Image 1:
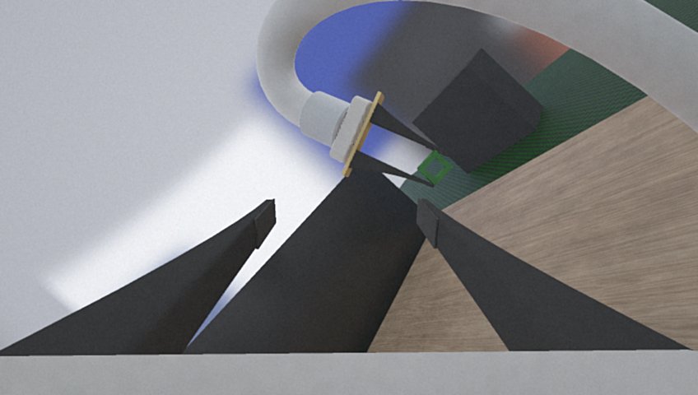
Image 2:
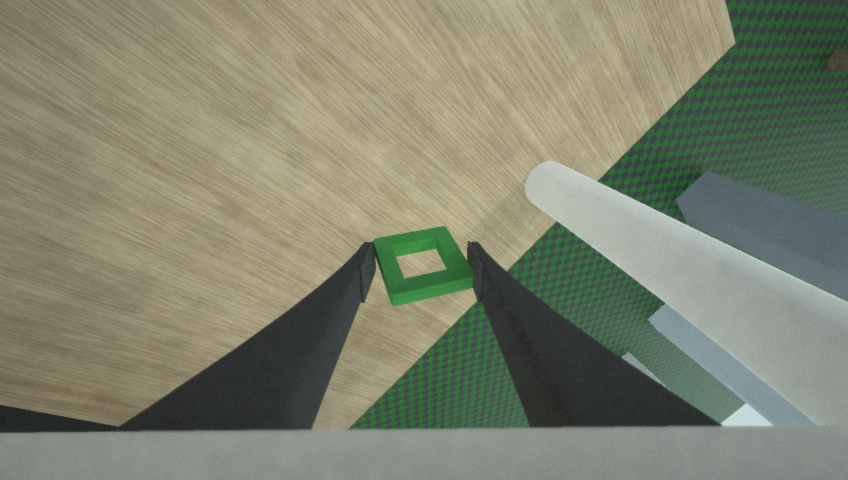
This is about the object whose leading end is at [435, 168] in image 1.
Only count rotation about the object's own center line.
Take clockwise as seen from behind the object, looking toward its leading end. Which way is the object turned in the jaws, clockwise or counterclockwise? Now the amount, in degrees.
counterclockwise, 17.6 degrees
